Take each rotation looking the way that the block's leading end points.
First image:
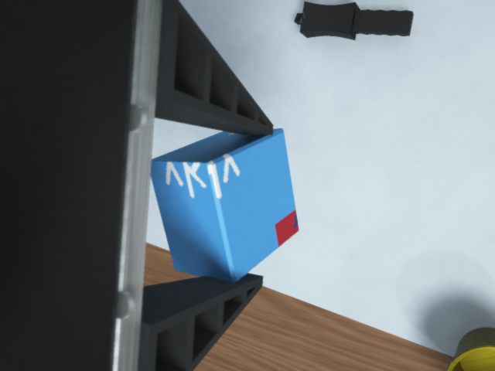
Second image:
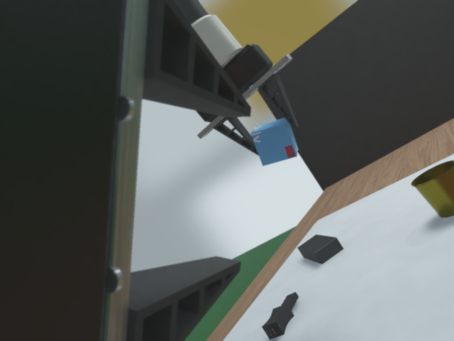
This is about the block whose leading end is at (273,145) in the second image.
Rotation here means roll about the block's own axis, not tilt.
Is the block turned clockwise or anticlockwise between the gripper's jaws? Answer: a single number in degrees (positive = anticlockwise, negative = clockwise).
22
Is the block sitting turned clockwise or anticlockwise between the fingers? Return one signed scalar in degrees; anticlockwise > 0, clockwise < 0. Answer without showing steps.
22
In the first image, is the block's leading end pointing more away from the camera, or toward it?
away
